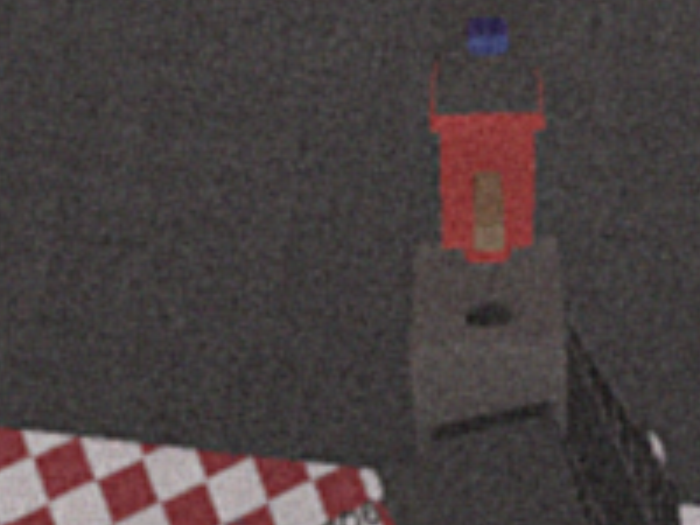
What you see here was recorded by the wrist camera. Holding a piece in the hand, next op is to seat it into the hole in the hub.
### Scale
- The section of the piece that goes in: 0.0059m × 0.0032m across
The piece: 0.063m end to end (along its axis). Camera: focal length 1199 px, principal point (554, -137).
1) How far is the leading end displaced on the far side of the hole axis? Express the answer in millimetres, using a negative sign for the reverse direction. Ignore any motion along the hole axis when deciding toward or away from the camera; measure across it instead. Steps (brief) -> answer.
Leading end at (487, 253), hole at (489, 313)
Gap along the axis ≈ 8.0 mm
Pushed straight in, it lands at (489, 303)
Its miss has a component of 10.6 px further from the camera
Scale that way ≈ 6.07 px/mm
Offset = 10.6 / 6.07 = 1.7 mm
Answer: +1.7
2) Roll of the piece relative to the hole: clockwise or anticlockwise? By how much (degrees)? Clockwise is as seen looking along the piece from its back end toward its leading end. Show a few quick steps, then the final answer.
Across its leading end, its midline runs from (463, 254) to (510, 253)
Matched to the hole, that would run from (463, 254) to (510, 253)
So it's rolled about 0°
Answer: 0°
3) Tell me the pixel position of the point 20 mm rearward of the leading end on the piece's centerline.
(486, 119)
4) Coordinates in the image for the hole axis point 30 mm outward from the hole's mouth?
(480, 114)
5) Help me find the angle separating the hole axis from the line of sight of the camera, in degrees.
45
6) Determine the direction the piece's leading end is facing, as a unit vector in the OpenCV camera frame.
[-0.02, 0.91, 0.41]
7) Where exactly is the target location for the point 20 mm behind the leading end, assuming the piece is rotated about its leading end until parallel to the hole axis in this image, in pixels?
(480, 119)
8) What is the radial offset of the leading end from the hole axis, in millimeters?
1.7
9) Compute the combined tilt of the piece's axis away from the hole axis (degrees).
2
